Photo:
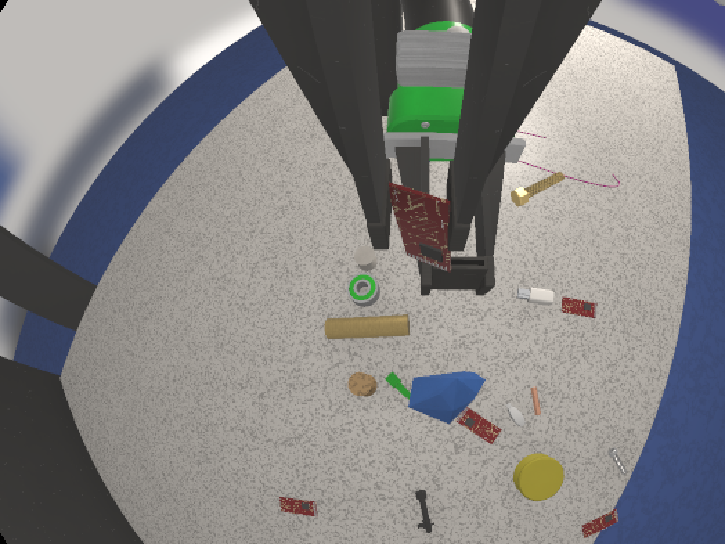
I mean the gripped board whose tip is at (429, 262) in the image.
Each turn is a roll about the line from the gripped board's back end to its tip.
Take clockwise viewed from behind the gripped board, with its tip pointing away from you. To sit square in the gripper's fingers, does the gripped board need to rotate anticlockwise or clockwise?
Anticlockwise

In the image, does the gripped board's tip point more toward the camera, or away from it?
Away

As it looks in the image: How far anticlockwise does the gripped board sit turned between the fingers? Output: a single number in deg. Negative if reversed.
-24.4

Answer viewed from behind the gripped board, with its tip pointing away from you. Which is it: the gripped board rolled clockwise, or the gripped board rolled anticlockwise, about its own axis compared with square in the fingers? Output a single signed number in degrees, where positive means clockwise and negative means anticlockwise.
24.4
